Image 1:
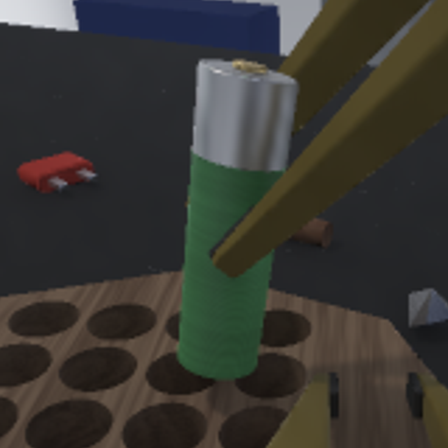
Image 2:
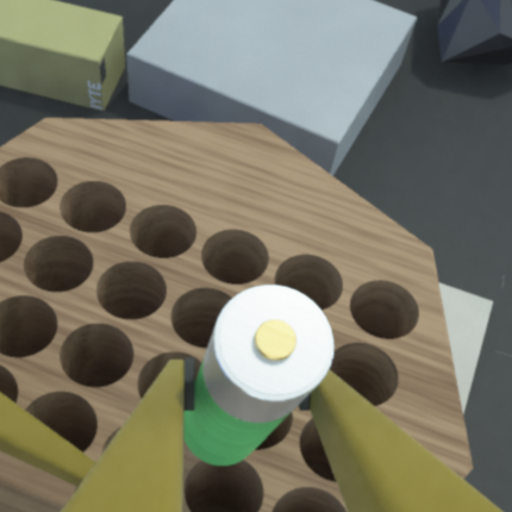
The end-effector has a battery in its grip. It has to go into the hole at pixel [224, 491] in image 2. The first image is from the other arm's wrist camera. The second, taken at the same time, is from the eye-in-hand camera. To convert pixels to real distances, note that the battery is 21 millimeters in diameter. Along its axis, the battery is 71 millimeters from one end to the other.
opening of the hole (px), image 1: (270, 374)
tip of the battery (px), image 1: (217, 359)
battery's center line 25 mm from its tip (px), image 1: (227, 272)
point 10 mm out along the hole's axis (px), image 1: (269, 346)
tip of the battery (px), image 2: (220, 426)
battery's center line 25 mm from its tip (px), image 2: (235, 404)
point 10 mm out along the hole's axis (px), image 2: (226, 478)
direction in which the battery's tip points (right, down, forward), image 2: [-0.11, 0.24, 0.96]
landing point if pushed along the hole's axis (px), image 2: (218, 440)
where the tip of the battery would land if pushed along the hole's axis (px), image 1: (220, 387)
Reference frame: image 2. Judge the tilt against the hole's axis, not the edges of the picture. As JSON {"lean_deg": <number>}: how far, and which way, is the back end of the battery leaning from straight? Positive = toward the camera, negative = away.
{"lean_deg": 11}
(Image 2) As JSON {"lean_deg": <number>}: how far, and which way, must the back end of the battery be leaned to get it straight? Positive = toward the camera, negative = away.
{"lean_deg": -11}
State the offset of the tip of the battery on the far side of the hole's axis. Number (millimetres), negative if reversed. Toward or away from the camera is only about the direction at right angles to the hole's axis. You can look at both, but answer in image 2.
14.1
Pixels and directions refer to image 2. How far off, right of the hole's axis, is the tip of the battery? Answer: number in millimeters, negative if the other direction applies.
-4.2
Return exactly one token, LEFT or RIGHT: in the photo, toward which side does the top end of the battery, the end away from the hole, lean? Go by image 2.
RIGHT
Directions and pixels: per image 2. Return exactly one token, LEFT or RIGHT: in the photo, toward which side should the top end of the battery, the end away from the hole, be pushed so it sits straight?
LEFT
